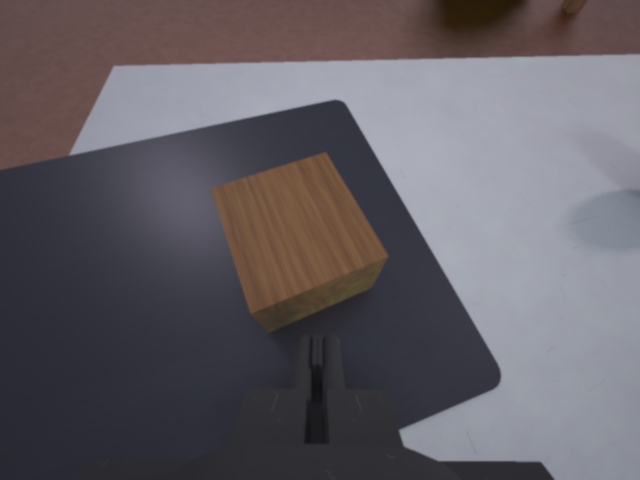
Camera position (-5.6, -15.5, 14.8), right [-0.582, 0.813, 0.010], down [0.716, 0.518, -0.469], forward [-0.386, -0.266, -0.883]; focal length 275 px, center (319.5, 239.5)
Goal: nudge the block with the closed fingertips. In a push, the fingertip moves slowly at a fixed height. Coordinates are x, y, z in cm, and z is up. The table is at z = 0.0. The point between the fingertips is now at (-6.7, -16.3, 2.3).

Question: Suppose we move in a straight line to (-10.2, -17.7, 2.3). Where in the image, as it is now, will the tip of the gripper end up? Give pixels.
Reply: (335, 269)

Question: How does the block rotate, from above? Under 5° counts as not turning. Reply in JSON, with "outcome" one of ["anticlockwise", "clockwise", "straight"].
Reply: {"outcome": "anticlockwise"}

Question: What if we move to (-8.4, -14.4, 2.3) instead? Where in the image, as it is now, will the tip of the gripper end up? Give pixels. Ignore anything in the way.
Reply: (375, 340)

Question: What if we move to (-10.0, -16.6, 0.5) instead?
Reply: (348, 295)

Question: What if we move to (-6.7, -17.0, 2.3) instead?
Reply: (303, 337)

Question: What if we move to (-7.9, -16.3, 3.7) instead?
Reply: (334, 320)

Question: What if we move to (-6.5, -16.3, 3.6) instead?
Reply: (315, 349)

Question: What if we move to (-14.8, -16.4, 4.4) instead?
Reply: (415, 193)

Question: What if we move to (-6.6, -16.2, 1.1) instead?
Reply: (317, 356)
